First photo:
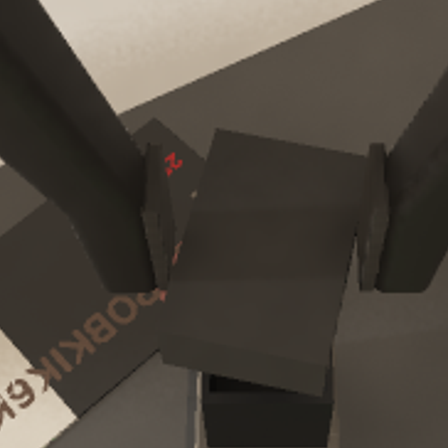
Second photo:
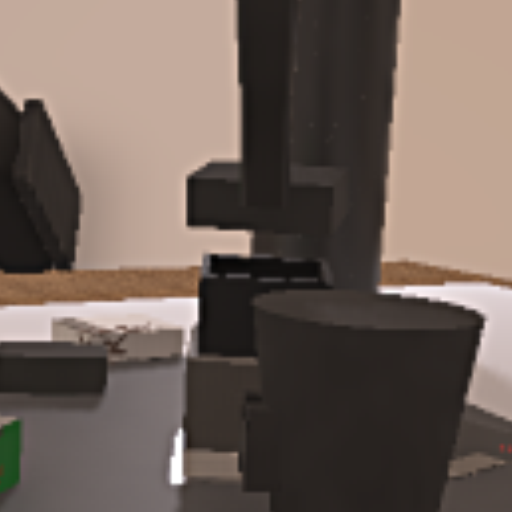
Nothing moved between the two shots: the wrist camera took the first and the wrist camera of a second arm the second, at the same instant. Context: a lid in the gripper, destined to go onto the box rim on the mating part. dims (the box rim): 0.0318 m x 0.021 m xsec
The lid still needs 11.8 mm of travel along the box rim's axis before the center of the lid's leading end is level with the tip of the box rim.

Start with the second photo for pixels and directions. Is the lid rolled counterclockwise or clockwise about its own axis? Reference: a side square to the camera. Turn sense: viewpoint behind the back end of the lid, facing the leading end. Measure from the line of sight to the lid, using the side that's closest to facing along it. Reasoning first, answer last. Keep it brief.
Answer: Across its leading end, its midline runs from (200, 216) to (339, 226)
Square to the camera, that would run from (197, 219) to (340, 222)
So it's rolled about 12° clockwise
Final answer: clockwise

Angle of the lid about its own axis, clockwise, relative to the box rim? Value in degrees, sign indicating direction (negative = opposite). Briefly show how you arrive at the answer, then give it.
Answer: Across its leading end, its midline runs from (200, 216) to (339, 226)
Matched to the box rim, that would run from (197, 220) to (339, 222)
So it's rolled about 13° clockwise
Final answer: 13

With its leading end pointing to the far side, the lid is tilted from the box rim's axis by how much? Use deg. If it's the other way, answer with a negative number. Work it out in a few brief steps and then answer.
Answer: If it were straight, the lid would be seen about 77° from end-on
It's seen about 77° from end-on
Its back end leans 77 - 77 = 0°
Final answer: 0

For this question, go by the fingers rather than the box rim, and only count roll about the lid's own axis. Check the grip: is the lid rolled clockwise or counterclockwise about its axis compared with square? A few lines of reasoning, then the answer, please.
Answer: Across its leading end, its midline runs from (200, 216) to (339, 226)
Square in the fingers, that would run from (197, 220) to (339, 222)
So it's rolled about 13° clockwise
Final answer: clockwise
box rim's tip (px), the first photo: (267, 314)
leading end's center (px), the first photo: (267, 278)
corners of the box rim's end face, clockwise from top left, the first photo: (206, 233), (328, 234), (334, 403), (201, 403)
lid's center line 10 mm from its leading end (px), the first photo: (267, 246)
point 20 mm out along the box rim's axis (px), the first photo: (267, 250)
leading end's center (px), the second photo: (269, 221)
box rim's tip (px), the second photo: (266, 267)
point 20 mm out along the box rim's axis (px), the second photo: (271, 188)
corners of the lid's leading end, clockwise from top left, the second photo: (186, 227), (212, 206), (346, 215), (331, 237)
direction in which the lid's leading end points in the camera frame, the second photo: [-0.04, 0.96, 0.28]
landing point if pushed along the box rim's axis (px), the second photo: (266, 267)
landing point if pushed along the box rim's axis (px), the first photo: (267, 314)
